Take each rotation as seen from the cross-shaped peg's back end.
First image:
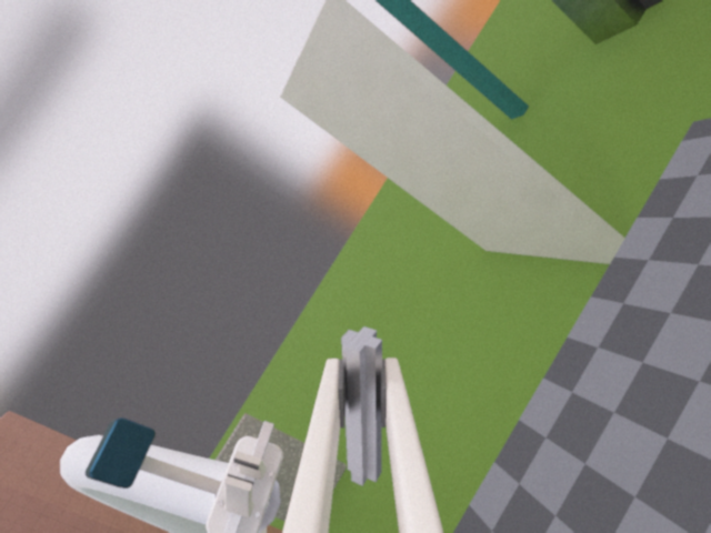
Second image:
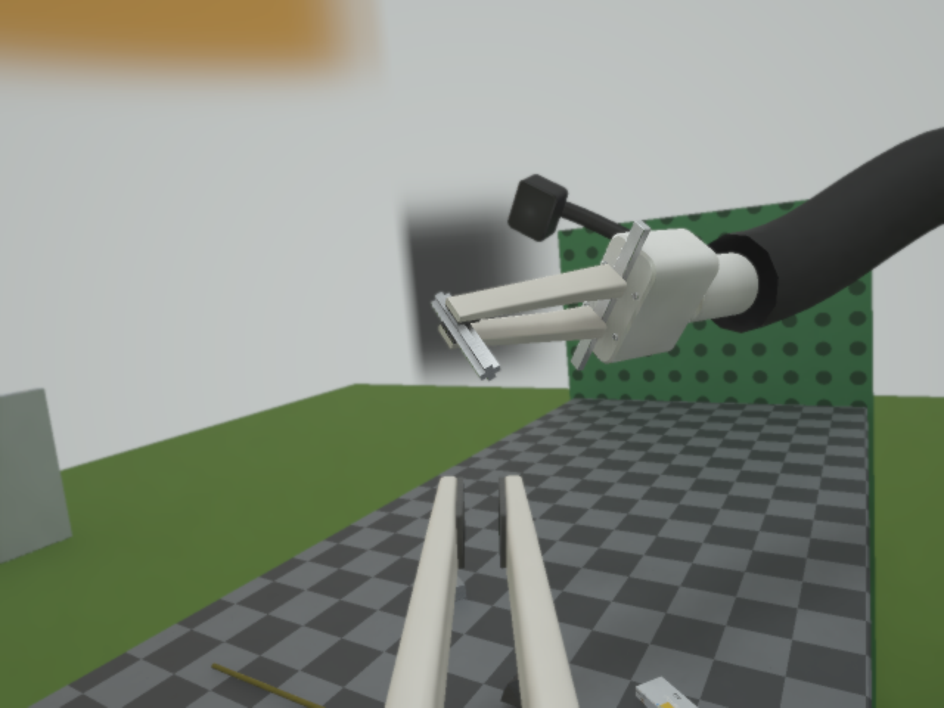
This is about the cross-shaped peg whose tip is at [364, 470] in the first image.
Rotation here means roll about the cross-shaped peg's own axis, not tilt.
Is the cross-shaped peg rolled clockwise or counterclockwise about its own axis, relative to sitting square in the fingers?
clockwise

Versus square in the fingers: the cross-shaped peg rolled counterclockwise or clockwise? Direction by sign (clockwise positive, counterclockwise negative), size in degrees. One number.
28
